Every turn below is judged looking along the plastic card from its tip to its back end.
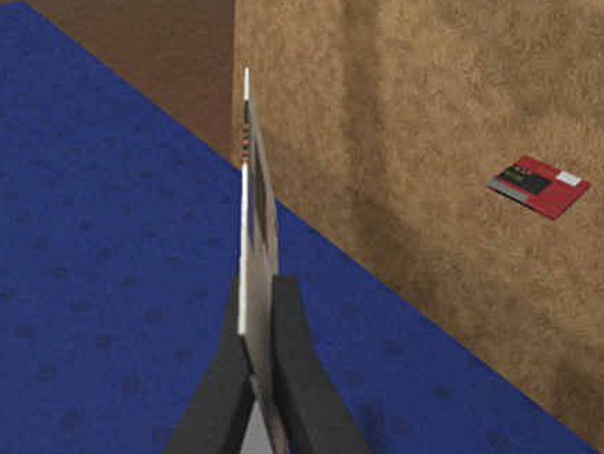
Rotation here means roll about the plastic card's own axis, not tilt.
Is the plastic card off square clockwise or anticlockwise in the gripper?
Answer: clockwise
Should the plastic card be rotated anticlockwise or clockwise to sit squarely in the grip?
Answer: anticlockwise
